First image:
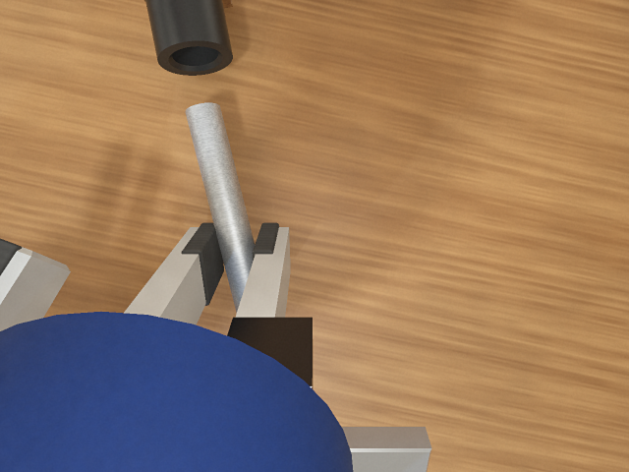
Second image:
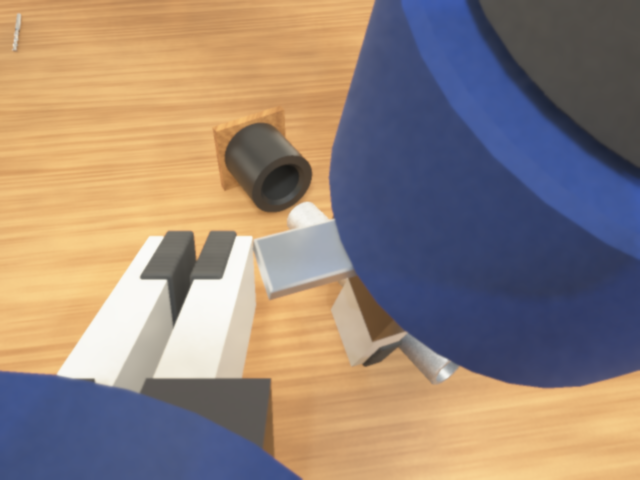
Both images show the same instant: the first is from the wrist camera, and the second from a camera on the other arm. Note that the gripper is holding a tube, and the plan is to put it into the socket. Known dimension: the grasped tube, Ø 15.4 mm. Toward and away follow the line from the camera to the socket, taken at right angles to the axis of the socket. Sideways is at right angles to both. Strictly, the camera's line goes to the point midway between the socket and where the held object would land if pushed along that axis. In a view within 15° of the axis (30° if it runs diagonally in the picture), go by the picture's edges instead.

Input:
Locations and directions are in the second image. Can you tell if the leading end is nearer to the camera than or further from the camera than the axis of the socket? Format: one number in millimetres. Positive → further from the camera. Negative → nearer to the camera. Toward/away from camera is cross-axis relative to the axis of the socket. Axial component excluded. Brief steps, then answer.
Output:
The second image: leading end at (301, 216), socket at (283, 184)
The first image: leading end at (202, 109), socket at (196, 59)
Let g be the gap along the axis, d the offset away from the second image's camera, and s the offset to the right in the second image
s ≈ -3.0 mm
In the second image it looks 15.8 mm out along the axis: 0.73 g + 0.69 d + 0.01 s = 15.8
In the first image it looks -1.4 mm across the axis (right is positive): 0.66 d + 0.75 s = -1.4
Solving: g = 20.5 mm, d = 1.3 mm
Answer: +1.3
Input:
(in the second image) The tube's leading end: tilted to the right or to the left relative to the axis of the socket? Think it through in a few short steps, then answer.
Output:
Leading end at (301, 216)
50 mm back along its center line: (371, 289)
If it were straight, that would be at (365, 292)
The difference has a component of 6.3 px to the right
At about 2.56 px/mm, that's 6.3 / 2.56 = 2.5 mm
Its rear end leans asin(2.5 / 50) = 3° that way, so its leading end points to the left
Answer: Left
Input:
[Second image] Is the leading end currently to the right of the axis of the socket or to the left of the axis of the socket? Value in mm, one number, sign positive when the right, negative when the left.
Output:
-3.0
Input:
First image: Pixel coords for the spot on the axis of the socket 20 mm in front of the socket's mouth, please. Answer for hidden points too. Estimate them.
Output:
(205, 105)
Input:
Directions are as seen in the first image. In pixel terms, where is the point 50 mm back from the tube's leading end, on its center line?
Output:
(230, 219)
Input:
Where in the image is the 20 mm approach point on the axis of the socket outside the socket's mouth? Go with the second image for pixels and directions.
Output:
(304, 210)
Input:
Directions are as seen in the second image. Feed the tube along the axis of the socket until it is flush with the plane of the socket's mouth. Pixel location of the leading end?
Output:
(279, 190)
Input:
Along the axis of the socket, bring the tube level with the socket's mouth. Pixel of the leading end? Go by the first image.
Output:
(193, 63)
